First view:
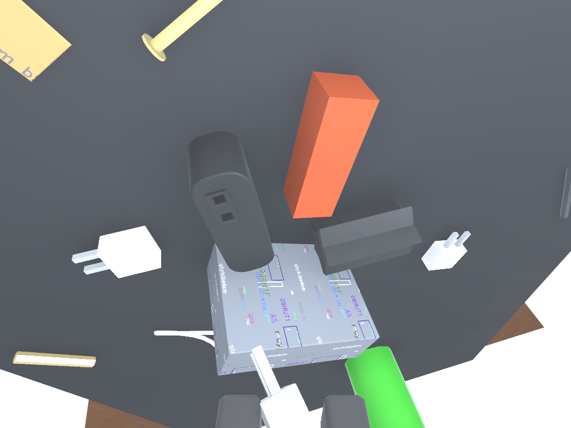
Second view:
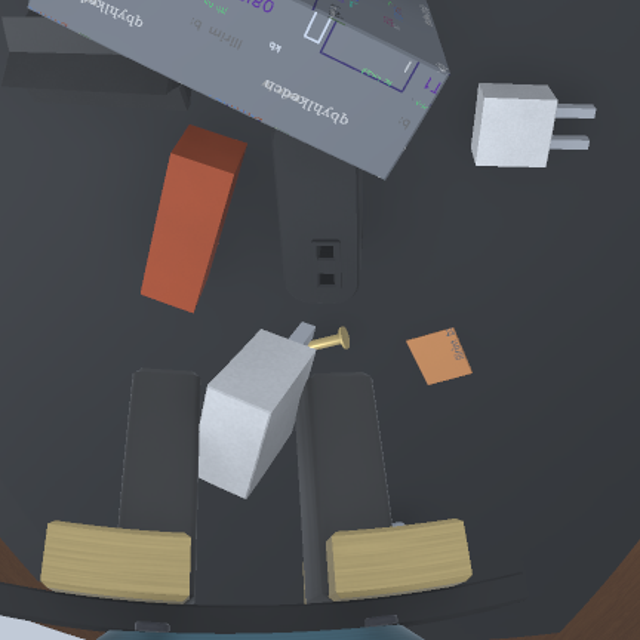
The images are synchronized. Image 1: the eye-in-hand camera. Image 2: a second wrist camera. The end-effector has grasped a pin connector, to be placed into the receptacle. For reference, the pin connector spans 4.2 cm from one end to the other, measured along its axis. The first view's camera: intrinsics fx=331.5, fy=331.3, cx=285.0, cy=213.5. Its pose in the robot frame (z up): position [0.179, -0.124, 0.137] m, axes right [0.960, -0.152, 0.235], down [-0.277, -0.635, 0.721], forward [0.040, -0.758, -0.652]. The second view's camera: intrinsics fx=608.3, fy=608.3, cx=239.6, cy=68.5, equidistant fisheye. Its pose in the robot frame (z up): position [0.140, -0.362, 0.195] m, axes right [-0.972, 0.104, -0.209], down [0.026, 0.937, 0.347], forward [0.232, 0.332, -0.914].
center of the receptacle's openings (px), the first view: [223, 209]
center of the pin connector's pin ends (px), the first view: [255, 350]
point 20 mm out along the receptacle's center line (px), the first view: [228, 244]
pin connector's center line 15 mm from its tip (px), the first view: [272, 389]
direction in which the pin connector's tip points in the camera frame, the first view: [-0.46, -0.80, 0.39]
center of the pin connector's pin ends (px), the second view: [302, 349]
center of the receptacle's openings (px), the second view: [326, 267]
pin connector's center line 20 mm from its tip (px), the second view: [271, 390]
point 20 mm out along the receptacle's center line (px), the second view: [320, 306]
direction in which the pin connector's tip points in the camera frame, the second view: [0.42, -0.06, 0.91]
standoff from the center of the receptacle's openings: 57.3 mm
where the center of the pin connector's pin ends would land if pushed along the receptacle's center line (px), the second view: [324, 221]
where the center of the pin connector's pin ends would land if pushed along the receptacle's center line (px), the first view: [234, 234]
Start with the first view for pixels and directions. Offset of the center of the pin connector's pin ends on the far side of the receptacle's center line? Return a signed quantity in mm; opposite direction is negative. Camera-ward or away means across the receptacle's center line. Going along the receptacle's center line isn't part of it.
18.9
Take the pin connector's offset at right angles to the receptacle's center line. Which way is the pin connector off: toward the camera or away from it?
Away from the camera, 18.9 mm.
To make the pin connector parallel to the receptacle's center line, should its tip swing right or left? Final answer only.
right
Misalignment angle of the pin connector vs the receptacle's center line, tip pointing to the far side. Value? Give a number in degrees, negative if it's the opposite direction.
-15
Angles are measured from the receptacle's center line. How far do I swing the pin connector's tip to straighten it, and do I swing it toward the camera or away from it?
15°, away from the camera
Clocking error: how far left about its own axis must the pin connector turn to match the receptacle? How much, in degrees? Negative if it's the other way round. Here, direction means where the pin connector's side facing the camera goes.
12
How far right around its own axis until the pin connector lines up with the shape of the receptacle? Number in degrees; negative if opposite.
-12
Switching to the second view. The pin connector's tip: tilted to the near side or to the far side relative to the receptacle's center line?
far side
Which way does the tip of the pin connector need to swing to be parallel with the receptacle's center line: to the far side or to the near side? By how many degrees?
15° to the near side
